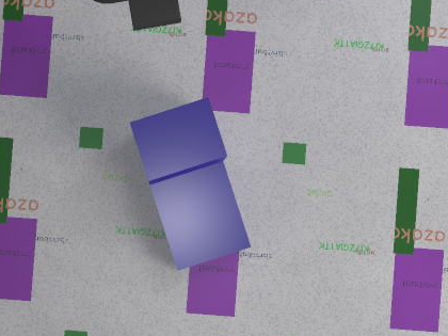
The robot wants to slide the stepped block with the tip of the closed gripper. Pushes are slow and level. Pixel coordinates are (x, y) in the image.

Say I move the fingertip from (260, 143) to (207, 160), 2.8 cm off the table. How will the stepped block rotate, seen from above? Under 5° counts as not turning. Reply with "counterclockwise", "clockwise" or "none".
none
